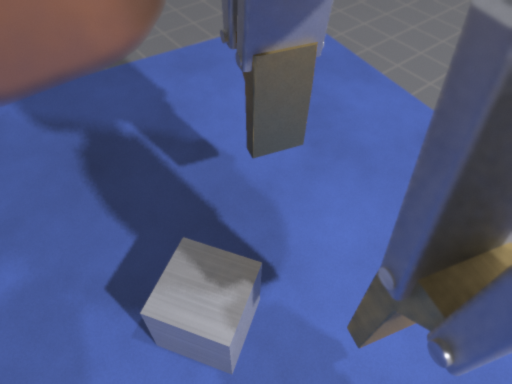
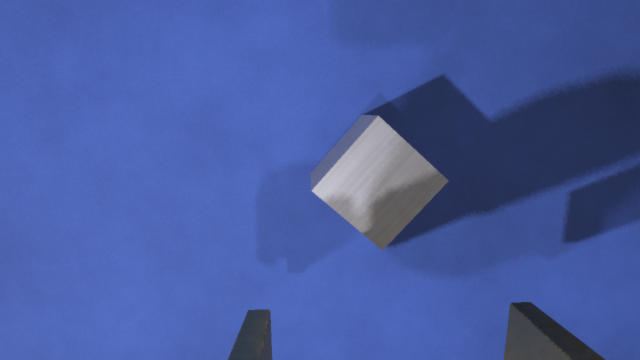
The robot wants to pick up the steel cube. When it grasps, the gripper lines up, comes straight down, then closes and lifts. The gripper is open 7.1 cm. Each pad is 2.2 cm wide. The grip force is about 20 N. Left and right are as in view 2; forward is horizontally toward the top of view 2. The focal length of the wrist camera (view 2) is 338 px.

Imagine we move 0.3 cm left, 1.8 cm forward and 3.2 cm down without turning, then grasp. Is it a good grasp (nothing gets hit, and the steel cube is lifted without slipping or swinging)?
No

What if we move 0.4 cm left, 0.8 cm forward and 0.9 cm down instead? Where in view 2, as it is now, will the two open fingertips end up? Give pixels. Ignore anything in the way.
(260, 301) and (480, 295)

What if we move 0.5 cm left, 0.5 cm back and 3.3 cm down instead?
(268, 299) and (445, 294)

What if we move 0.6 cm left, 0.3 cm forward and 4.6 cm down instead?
(269, 265) and (432, 261)

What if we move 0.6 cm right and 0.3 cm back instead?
(291, 352) and (523, 344)
